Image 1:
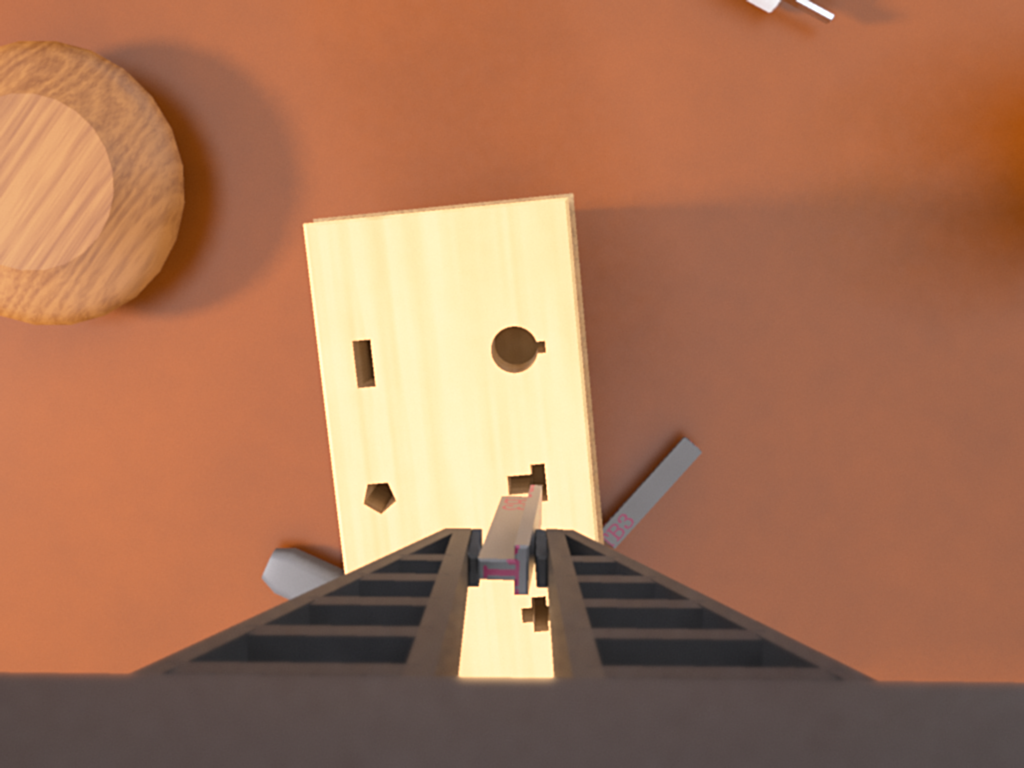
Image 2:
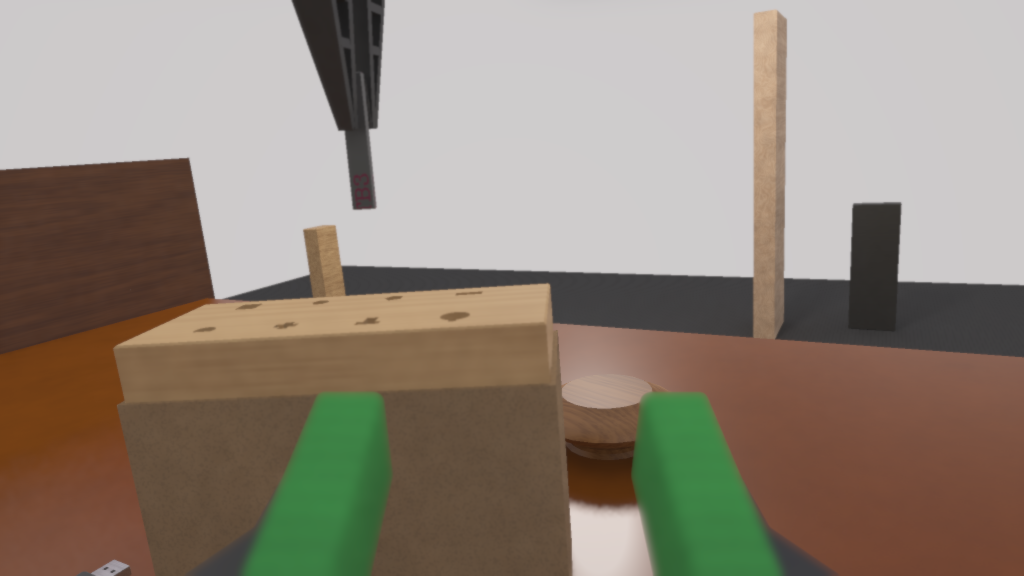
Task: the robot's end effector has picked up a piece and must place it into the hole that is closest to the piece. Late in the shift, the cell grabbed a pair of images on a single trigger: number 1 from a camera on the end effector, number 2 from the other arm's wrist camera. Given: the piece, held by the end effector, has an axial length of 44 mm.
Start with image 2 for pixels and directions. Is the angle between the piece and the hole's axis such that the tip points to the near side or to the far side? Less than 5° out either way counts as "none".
none

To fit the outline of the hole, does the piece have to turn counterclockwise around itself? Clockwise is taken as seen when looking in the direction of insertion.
yes

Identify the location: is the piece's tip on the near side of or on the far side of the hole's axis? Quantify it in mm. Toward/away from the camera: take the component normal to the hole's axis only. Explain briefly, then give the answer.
Image 2: tip at (368, 208), hole at (369, 320)
Image 1: tip at (521, 504), hole at (527, 484)
Let g be the gap along the axis, d the offset away from image 2's camera, and s the offset to the right in image 2
s ≈ 4.4 mm
In image 2 it looks 37.4 mm out along the axis: 0.97 g + 0.24 d = 37.4
In image 1 it looks -0.8 mm across the axis (right is positive): -0.89 d - 0.45 s = -0.8
Solving: g = 38.9 mm, d = -1.3 mm
=> near side, 1.3 mm

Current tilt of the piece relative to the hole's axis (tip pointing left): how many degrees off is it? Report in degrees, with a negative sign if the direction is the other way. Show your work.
Tip at (368, 208)
30 mm back along its center line: (358, 117)
If it were straight, that would be at (356, 117)
The difference has a component of 2.3 px right
At about 3.12 px/mm, that's 2.3 / 3.12 = 0.7 mm
Its back end leans asin(0.7 / 30) = 1° that way, so its tip points left
=> 1
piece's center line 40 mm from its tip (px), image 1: (505, 563)
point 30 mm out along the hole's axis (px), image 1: (525, 516)
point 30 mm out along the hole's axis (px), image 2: (358, 236)
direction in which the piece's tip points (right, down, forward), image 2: [0.06, 0.98, 0.17]
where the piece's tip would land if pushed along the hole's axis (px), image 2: (382, 319)
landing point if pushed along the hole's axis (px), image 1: (525, 464)
